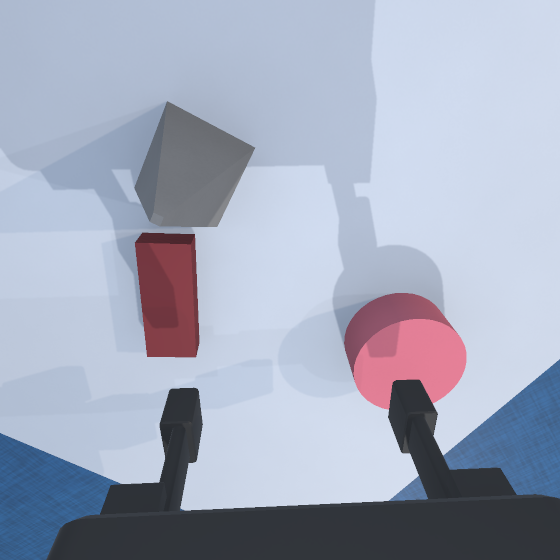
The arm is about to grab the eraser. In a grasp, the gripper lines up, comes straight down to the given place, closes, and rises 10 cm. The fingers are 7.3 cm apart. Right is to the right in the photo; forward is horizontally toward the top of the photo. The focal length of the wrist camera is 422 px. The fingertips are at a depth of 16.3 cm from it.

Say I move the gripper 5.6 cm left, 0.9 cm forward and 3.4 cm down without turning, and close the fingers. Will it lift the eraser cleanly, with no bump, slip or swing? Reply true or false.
true

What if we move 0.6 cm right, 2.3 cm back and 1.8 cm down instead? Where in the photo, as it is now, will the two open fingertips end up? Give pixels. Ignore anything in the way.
(224, 419) and (386, 412)
